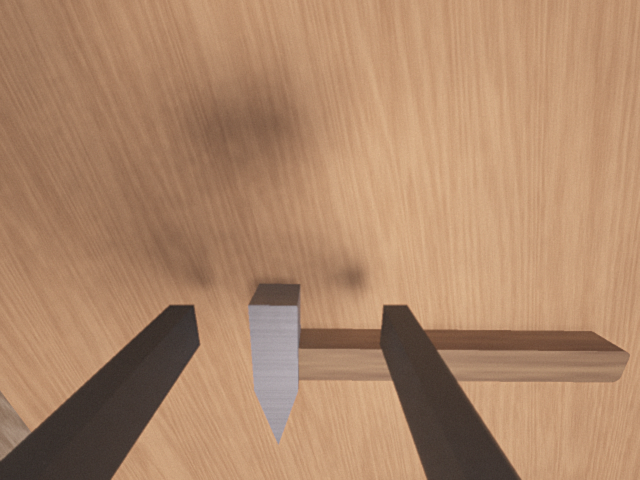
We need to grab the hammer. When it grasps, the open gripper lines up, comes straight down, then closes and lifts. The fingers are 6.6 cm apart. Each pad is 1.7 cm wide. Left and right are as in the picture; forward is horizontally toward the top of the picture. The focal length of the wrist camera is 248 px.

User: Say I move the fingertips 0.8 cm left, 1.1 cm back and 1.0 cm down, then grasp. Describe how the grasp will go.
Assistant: The fingers miss it, and close on air.
